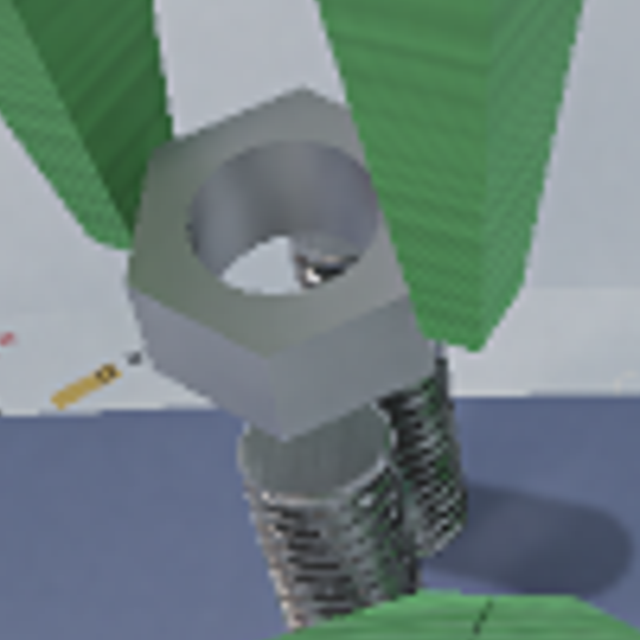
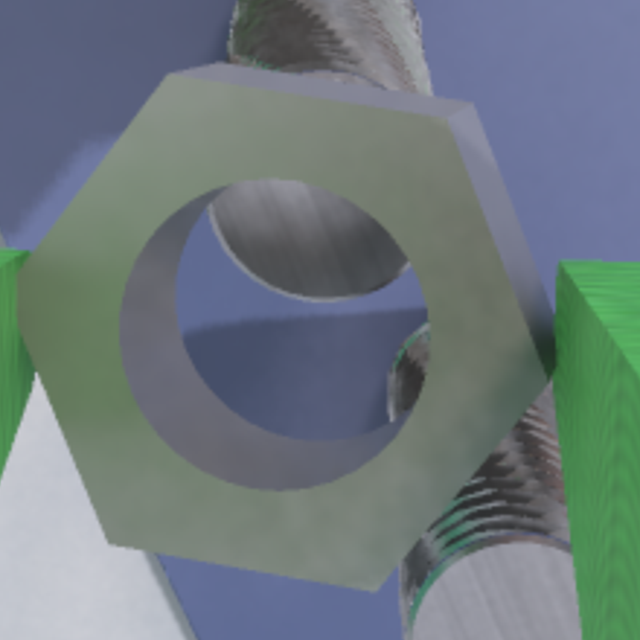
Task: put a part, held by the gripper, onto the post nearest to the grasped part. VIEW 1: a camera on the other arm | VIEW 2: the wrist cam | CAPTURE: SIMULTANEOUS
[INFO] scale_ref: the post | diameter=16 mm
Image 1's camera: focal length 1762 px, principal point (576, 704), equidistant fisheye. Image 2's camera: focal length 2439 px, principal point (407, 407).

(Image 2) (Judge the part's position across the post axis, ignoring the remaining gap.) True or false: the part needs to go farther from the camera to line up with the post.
False
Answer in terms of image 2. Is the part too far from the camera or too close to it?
Too far from the camera, by 2.3 mm.
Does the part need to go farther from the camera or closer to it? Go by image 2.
Closer to the camera, by 2.3 mm.
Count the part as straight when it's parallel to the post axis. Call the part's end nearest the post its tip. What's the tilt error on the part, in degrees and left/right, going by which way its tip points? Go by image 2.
9° right
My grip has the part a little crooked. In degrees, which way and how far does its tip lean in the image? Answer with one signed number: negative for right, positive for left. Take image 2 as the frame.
-9°
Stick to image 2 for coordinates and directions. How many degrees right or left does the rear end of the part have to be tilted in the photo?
9° right.
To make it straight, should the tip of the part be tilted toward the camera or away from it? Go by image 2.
The tip should be tilted 9° toward the camera.
